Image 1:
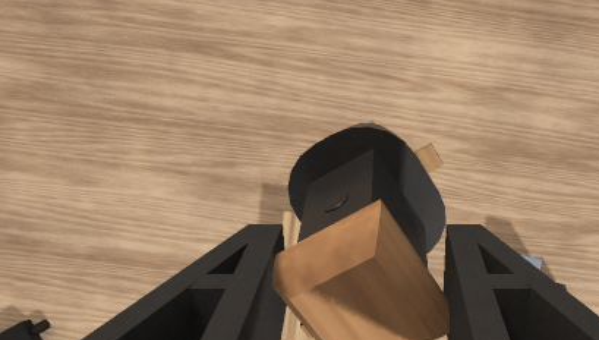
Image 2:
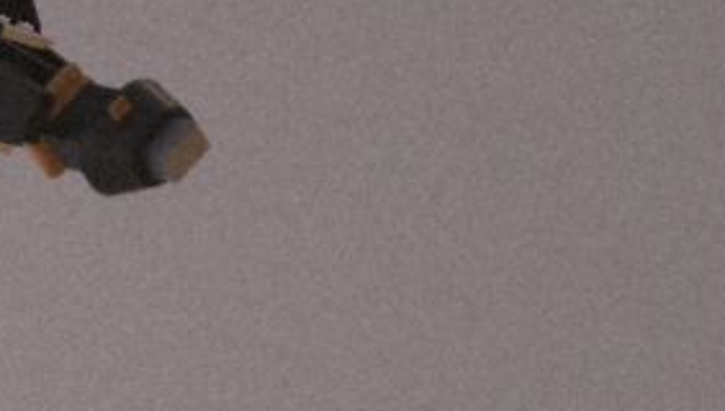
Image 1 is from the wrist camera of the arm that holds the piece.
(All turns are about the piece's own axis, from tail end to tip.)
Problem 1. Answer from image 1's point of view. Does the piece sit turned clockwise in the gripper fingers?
No
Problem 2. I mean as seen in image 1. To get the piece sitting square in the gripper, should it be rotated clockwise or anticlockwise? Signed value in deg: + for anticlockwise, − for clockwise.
-31
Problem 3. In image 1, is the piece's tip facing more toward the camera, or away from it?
Away
